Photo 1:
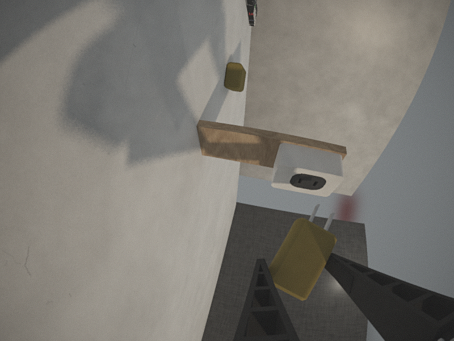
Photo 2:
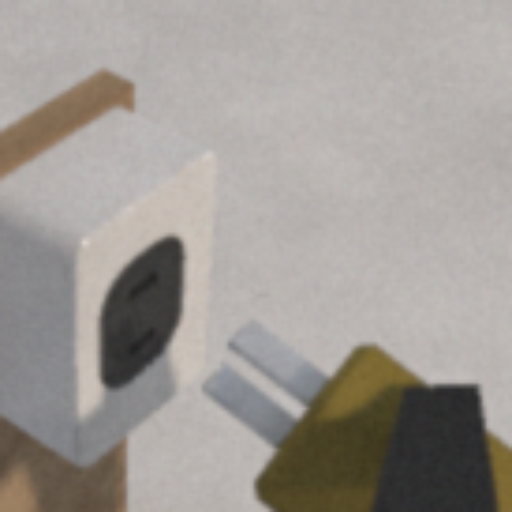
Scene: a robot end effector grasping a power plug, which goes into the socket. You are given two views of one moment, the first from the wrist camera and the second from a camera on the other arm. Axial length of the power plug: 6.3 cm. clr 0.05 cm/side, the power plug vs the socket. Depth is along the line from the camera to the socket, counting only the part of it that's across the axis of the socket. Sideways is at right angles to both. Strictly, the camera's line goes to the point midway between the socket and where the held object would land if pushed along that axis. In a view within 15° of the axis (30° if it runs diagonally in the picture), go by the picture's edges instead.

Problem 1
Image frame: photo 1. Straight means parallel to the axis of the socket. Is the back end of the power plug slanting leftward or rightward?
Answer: It slants leftward.
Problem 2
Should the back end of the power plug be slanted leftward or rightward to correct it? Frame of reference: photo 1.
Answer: It should be slanted rightward.
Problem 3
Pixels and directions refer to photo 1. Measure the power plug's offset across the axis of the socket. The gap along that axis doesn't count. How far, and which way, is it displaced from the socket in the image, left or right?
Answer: 14.1 mm right
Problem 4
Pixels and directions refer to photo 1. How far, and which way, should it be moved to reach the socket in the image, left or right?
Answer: 14.1 mm left
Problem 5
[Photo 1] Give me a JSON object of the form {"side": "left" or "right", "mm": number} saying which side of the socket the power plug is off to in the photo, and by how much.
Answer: {"side": "right", "mm": 14.1}
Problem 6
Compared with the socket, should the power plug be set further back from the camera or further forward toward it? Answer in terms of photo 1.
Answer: Further back
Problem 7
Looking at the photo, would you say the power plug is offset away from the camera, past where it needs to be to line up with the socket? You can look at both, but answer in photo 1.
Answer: No
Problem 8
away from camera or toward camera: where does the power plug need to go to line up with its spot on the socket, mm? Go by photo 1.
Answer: away from camera, 4.6 mm
